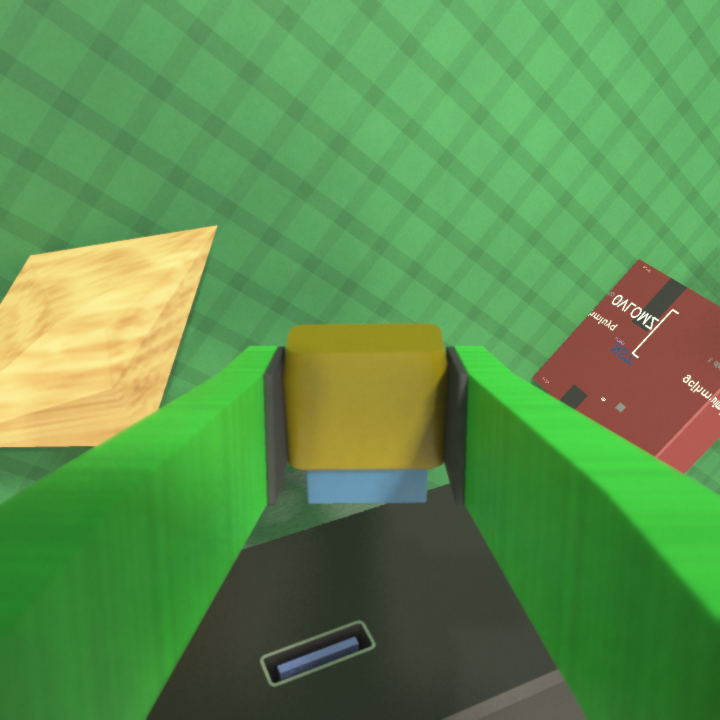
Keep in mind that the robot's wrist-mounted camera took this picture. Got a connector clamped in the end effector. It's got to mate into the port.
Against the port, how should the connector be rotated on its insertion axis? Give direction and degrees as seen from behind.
Anticlockwise 25°
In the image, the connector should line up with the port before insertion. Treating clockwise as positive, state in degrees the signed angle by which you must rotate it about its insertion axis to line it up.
-25°
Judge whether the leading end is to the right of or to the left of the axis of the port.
Right
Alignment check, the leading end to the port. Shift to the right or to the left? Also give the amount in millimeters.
Left, 11.0 mm
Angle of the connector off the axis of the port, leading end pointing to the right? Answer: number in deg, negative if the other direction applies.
1
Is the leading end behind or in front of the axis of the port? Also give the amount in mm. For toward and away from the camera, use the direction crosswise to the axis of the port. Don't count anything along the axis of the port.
Behind, 5.0 mm
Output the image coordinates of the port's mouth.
(318, 652)
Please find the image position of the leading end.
(366, 492)
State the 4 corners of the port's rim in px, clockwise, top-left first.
(262, 658), (360, 622), (373, 645), (272, 684)
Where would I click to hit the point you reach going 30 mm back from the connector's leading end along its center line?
(365, 364)
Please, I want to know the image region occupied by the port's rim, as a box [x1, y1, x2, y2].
[262, 622, 373, 684]
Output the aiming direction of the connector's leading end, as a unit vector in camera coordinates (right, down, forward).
[0.01, 0.85, 0.52]
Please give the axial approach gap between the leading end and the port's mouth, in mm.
42.4 mm
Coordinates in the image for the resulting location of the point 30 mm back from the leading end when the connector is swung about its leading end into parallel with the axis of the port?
(367, 366)
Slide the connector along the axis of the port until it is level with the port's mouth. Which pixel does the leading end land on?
(366, 632)
